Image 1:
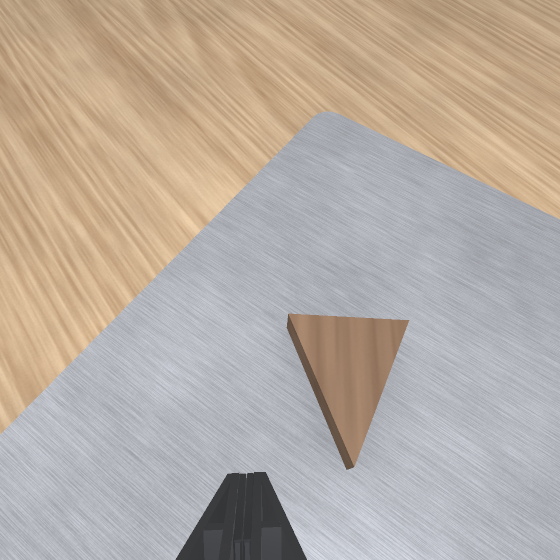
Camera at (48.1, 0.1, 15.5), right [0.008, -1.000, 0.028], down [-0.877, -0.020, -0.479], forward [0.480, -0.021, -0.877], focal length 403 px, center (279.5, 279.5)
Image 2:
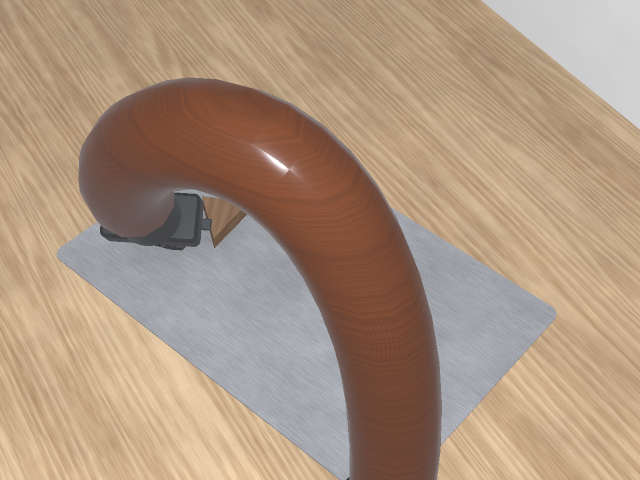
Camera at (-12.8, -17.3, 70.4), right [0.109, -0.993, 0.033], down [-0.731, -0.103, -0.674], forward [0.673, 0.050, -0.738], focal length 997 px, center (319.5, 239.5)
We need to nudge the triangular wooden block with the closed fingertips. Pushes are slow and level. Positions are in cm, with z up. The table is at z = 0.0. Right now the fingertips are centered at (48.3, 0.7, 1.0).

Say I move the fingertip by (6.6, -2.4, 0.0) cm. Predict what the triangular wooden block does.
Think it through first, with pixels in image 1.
The push goes from (247, 491) to (315, 304).
In image 1, it goes mostly up.
The center of mass is at (346, 367).
The push's line passes left of the center of mass.
Pushing up, left of the center of mass, turns it clockwise.
Answer: It slides, and turns clockwise by about 30° (seen from above).
